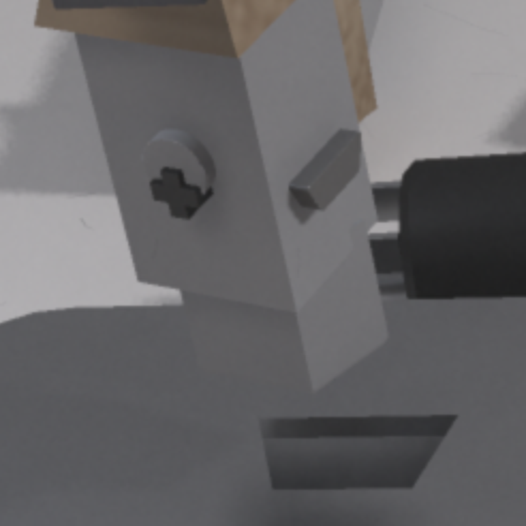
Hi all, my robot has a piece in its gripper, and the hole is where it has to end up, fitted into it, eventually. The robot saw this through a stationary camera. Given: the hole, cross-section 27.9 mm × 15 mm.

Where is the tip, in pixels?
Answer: (282, 355)

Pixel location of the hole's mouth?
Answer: (350, 452)

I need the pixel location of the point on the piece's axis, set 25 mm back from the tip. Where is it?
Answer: (246, 199)

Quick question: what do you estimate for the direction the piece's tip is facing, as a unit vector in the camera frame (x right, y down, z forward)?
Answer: [0.13, 0.79, 0.59]

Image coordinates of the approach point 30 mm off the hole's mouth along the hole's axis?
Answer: (317, 276)

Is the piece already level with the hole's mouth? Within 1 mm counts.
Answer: No

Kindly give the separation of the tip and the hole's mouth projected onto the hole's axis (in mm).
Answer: 16.3

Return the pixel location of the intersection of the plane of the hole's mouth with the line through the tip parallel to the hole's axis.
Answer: (300, 448)

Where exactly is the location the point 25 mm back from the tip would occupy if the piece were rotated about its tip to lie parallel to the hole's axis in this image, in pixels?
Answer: (252, 203)

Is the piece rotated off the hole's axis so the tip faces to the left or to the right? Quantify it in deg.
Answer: 1 degree right

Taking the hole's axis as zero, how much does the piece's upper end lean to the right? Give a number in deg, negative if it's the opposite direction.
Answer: -1

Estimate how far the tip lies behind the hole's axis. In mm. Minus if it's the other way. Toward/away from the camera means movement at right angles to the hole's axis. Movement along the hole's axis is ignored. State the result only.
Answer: 2.8

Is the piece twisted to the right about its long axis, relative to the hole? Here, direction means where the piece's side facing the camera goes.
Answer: No

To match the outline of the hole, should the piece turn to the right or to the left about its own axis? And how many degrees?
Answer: 21 degrees right

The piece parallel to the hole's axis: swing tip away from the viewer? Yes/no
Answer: Yes
